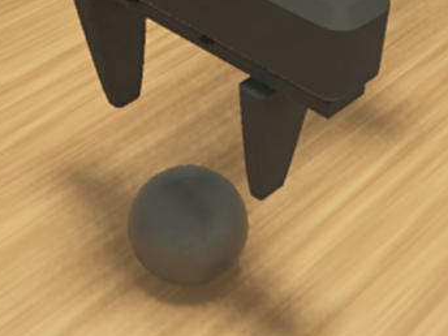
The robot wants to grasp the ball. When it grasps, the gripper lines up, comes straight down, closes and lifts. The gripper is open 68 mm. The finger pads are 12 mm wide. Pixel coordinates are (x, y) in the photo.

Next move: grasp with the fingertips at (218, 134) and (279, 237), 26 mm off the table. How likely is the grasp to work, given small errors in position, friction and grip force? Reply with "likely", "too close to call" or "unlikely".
unlikely
